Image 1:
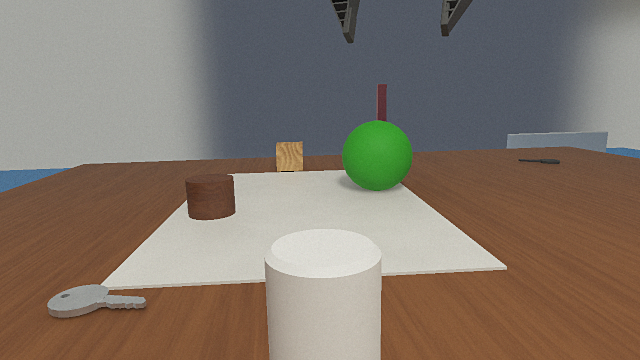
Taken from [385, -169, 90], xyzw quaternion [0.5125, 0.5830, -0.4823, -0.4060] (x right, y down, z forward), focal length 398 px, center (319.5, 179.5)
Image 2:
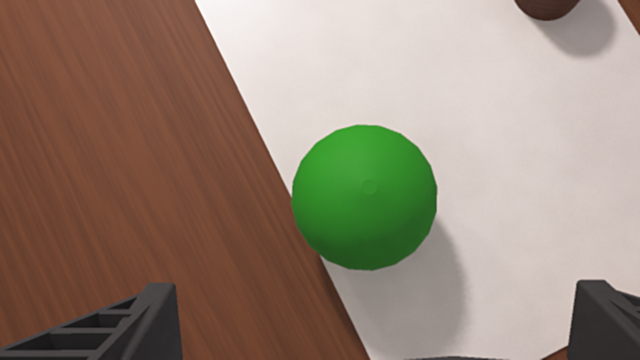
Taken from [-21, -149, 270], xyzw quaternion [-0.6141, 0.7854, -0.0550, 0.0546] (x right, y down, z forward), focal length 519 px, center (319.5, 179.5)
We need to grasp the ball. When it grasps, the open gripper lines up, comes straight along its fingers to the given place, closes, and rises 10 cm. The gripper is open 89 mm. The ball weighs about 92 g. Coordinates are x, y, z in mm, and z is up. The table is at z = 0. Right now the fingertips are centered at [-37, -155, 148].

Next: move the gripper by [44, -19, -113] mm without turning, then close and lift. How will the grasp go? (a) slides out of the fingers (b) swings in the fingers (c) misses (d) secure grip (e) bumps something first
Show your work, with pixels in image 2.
Open fingertips: [270, 186] and [465, 183]
Their height above the table: 36 mm
Way in: clear.
The fingers overlap it by 33 mm from their tips.
Width at the pads: 66 mm
Once gripped, the pads press on it about 5° from head-on.
Weight: about 92 g
Center of mass: [363, 197]
The pads can hold that.
Answer: d
